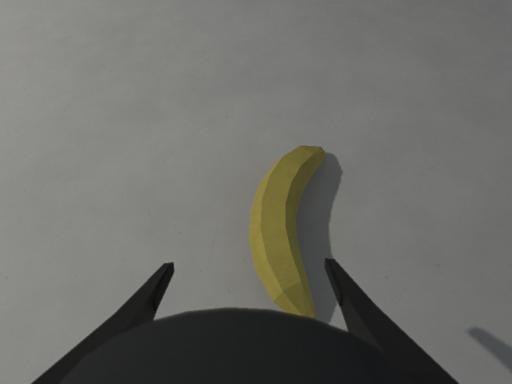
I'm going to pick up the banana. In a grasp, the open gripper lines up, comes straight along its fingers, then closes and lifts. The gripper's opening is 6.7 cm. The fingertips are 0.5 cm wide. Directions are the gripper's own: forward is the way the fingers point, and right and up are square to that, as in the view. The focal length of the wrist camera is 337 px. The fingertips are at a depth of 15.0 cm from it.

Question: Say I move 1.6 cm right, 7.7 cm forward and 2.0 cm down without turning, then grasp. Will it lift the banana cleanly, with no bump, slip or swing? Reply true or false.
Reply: true

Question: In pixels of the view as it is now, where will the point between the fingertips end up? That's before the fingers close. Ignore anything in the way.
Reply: (275, 234)

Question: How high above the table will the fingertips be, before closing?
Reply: 0.9 cm
